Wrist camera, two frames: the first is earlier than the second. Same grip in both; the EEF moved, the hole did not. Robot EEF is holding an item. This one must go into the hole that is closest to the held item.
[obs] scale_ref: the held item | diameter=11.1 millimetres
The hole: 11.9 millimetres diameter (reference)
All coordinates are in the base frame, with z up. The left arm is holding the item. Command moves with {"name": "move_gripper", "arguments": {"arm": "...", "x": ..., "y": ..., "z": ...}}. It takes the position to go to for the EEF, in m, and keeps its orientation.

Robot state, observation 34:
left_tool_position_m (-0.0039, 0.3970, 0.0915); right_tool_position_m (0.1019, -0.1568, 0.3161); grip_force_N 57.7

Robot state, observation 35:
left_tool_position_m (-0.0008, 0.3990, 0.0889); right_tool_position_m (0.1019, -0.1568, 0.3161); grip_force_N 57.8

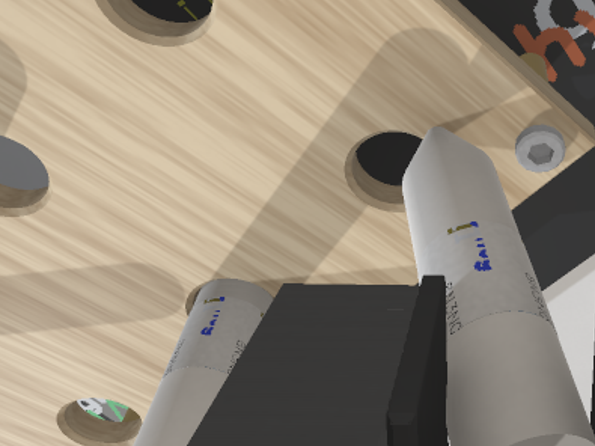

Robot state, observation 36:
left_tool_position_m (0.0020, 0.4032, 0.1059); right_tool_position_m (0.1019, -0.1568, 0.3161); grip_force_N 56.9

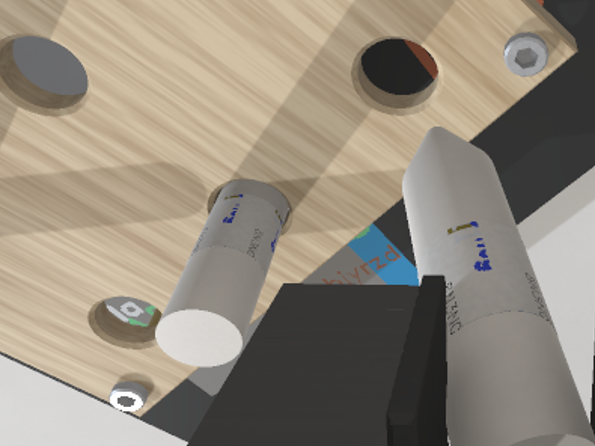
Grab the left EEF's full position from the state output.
(0.0020, 0.4032, 0.1059)

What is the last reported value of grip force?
56.9 N

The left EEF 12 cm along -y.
{"name": "move_gripper", "arguments": {"arm": "left", "x": 0.0020, "y": 0.2832, "z": 0.1059}}
